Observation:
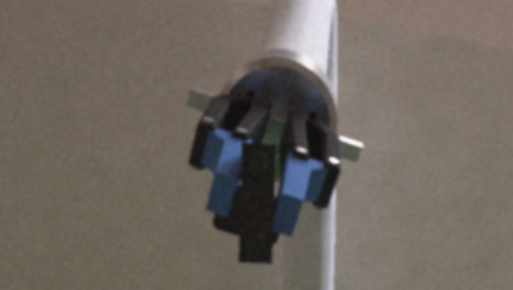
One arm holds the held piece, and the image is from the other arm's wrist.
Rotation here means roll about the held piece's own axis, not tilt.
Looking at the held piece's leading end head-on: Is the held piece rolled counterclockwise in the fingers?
Yes
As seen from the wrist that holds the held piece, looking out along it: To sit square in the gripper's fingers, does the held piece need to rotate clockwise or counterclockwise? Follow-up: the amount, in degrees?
14.5° counterclockwise
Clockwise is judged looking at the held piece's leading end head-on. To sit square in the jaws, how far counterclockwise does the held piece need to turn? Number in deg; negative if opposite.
-14.5
